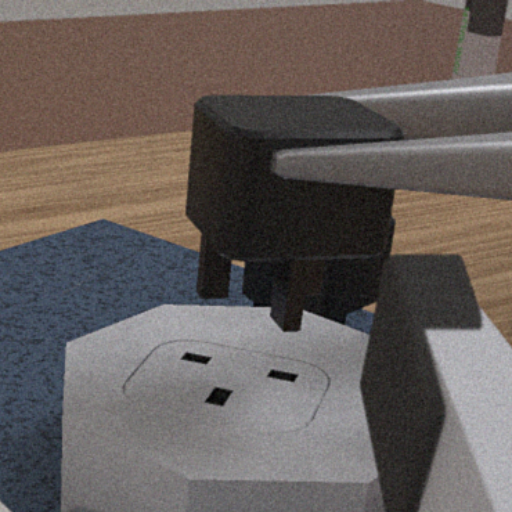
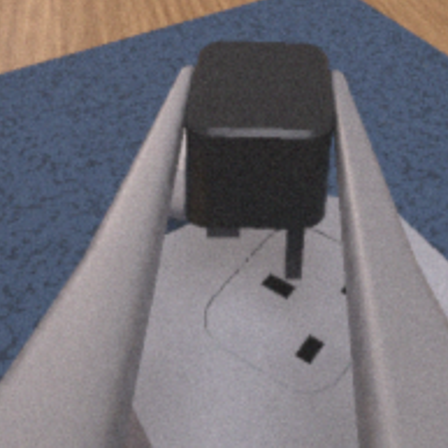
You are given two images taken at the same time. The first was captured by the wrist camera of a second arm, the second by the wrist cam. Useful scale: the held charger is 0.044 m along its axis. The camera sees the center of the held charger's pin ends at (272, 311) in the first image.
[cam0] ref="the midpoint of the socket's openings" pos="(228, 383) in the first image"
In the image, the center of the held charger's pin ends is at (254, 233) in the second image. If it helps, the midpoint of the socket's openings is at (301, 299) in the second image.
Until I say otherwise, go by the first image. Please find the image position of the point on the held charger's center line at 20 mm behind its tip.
(283, 223)

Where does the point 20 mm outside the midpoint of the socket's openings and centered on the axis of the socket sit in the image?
(235, 305)

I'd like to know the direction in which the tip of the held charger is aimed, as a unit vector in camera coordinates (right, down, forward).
[-0.06, 0.89, 0.45]

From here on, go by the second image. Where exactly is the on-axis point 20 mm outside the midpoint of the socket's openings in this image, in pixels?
(305, 235)

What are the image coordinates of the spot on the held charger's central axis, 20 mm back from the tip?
(257, 166)

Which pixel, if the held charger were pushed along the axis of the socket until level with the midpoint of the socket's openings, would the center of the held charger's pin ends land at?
(250, 312)

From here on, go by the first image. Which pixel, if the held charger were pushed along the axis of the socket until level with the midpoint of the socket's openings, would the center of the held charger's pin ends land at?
(262, 408)

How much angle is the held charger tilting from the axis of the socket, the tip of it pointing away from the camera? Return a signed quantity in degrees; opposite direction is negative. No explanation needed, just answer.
-1

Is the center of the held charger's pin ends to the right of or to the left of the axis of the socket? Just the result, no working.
right

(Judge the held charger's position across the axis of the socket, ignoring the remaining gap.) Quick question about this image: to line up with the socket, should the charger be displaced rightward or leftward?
It should be displaced leftward.

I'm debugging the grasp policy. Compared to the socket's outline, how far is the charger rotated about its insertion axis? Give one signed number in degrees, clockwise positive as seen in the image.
-34°

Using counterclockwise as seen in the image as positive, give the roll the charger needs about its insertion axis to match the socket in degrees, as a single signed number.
-34

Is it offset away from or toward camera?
Toward

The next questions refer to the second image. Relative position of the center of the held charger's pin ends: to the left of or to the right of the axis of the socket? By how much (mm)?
left, 13.1 mm

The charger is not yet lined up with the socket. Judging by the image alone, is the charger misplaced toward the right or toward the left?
Toward the left

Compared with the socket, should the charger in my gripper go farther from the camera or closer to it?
It should go farther from the camera.

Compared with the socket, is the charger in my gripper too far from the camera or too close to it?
It's too close to the camera.
